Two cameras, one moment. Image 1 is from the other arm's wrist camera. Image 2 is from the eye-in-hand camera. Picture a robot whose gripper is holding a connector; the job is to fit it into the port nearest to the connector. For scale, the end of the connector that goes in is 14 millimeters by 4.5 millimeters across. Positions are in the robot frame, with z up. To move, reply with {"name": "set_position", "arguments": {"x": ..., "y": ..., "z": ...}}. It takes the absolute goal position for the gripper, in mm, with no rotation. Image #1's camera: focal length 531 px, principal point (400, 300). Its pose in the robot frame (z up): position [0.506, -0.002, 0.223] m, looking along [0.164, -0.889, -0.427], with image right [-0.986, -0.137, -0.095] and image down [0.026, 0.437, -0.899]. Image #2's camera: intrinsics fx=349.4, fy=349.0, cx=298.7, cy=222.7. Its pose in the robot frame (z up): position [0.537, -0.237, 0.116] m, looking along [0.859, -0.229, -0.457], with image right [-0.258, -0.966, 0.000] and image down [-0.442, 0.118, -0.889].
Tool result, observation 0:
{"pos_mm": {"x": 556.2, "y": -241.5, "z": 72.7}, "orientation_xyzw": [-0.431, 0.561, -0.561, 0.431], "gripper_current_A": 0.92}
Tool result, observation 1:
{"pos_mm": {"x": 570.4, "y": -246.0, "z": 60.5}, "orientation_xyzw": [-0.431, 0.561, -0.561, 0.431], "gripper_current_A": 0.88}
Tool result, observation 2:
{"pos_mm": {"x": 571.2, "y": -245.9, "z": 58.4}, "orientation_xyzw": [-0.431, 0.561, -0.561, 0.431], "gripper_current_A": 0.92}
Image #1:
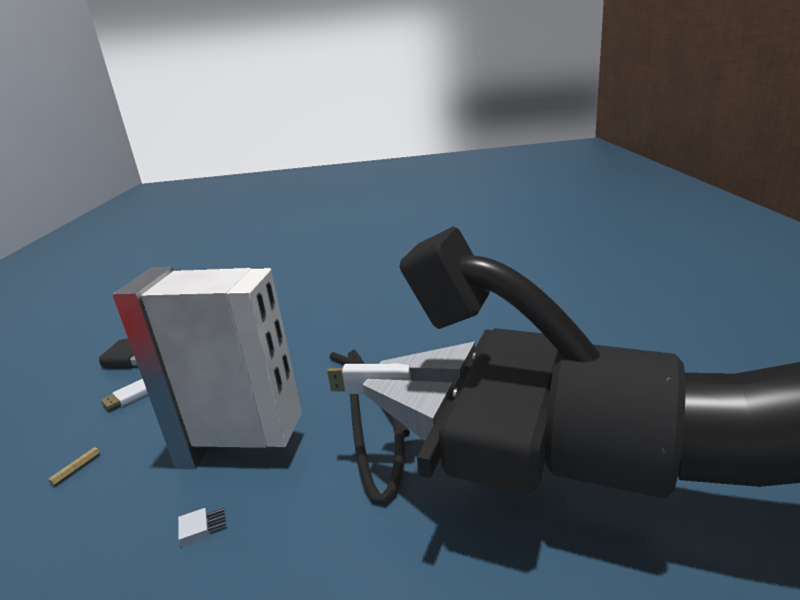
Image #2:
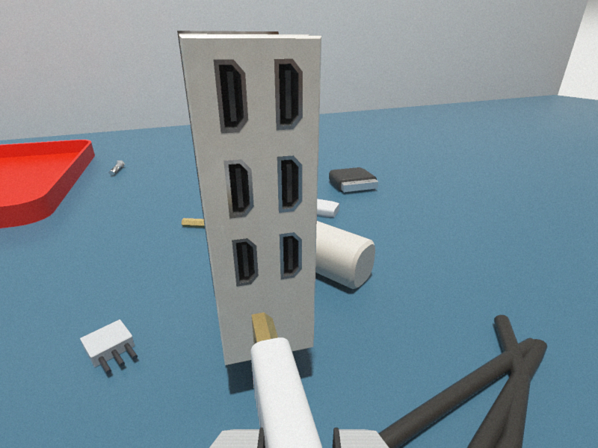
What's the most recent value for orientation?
[-0.431, 0.561, -0.561, 0.431]
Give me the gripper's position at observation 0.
{"x": 556.2, "y": -241.5, "z": 72.7}
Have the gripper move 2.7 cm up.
{"name": "set_position", "arguments": {"x": 571.2, "y": -245.9, "z": 85.4}}
